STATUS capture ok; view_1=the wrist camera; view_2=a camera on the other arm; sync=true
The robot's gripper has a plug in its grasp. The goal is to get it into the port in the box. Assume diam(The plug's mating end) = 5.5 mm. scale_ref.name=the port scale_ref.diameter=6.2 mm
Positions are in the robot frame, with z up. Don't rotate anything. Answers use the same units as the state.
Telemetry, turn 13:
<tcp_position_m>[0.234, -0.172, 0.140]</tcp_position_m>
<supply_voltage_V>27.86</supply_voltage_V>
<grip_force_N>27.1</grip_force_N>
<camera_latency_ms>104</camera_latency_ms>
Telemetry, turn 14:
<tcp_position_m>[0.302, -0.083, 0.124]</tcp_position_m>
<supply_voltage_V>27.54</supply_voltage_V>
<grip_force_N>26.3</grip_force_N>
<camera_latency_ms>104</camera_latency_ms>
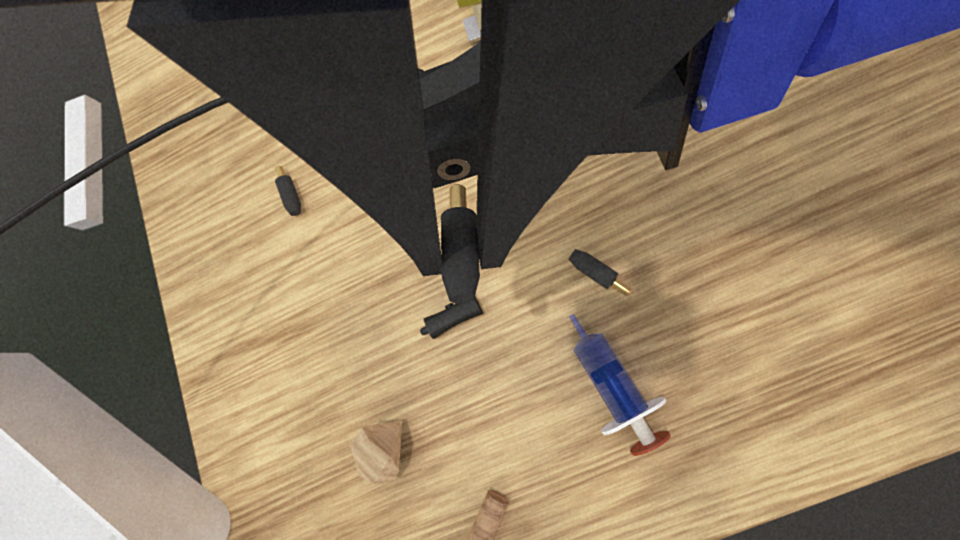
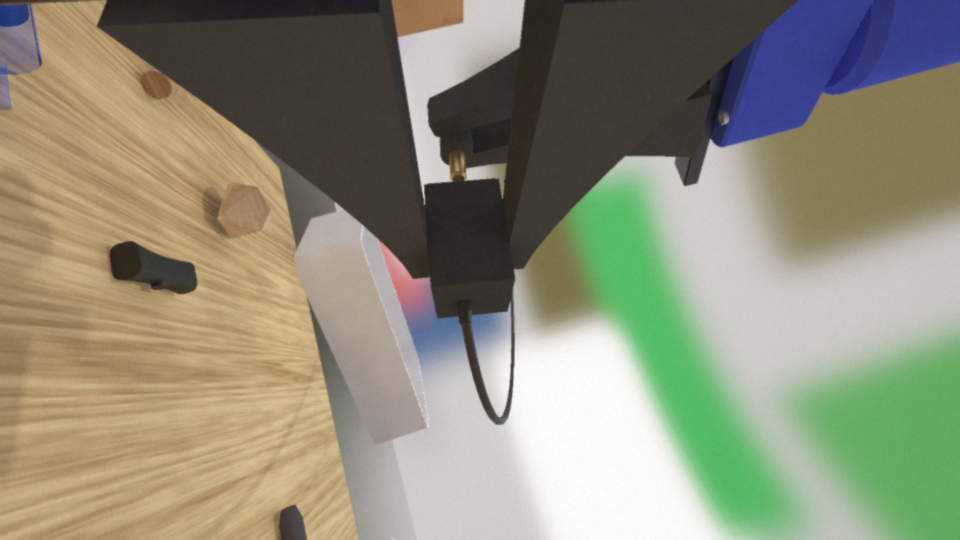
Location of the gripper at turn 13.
[0.234, -0.172, 0.140]
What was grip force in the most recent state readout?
26.3 N
